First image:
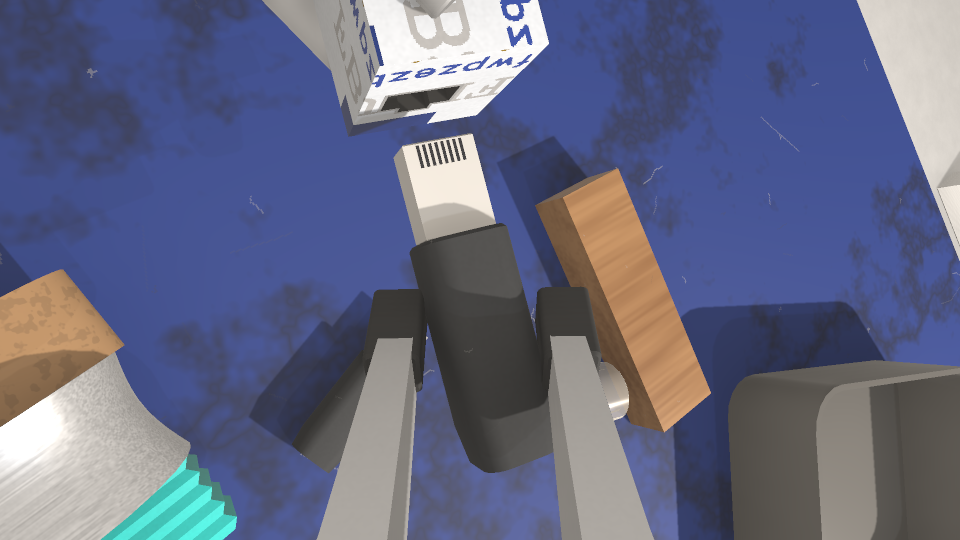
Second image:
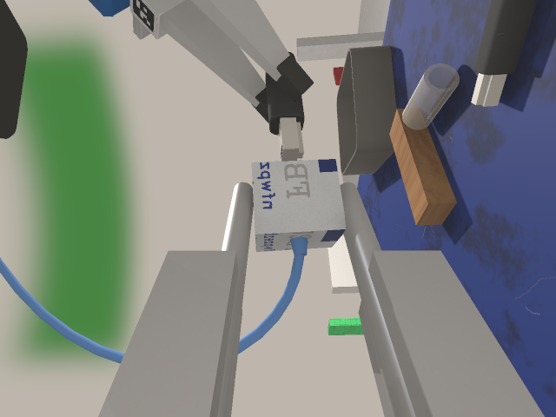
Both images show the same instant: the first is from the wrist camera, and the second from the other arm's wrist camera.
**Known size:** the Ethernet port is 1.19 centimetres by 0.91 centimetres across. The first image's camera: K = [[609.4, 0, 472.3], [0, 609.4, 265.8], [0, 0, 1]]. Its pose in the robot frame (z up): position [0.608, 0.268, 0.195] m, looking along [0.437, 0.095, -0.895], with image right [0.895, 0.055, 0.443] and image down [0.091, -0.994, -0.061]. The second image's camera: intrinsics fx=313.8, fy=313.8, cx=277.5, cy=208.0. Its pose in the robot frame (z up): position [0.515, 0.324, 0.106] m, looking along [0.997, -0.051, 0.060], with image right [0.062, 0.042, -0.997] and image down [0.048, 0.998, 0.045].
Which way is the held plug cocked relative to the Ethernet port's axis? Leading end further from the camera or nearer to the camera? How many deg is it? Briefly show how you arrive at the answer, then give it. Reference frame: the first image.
If it were straight, the held plug would be seen about 78° from end-on
It's seen about 78° from end-on
Its tail end leans 78 - 78 = 0°
=> 0 deg
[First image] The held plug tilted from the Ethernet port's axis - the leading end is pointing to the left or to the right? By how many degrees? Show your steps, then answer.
Leading end at (432, 144)
50 mm back along its center line: (512, 450)
If it were straight, that would be at (511, 450)
The difference has a component of 0.7 px to the right
At about 6.32 px/mm, that's 0.7 / 6.32 = 0.1 mm
Its tail end leans asin(0.1 / 50) = 0° that way
=> 0 deg
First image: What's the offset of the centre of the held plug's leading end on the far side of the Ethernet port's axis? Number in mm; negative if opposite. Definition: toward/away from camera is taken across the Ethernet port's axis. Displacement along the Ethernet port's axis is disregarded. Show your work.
The first image: leading end at (432, 144), Ethernet port at (419, 98)
The second image: leading end at (290, 156), Ethernet port at (292, 172)
Let g be the gap along the axis, d the offset away from the first image's camera, and s the offset to the right in the first image
s ≈ 0.0 mm
In the first image it looks 7.3 mm out along the axis: 0.96 g + 0.28 d = 7.3
In the second image it looks -0.1 mm across the axis (right is positive): 0.89 d - 0.45 s = -0.1
Solving: g = 7.6 mm, d = -0.1 mm
=> -0.1
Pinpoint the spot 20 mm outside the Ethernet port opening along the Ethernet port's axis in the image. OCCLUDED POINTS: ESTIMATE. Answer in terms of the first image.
(451, 220)
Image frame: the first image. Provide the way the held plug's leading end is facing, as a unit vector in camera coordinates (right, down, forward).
[-0.25, -0.97, 0.00]
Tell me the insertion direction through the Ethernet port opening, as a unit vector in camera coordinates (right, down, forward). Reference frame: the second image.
[0.08, 0.93, -0.36]
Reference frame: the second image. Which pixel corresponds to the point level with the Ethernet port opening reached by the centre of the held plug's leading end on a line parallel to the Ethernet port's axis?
(291, 172)
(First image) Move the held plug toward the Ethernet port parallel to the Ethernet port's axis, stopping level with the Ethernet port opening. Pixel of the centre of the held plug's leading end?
(420, 98)
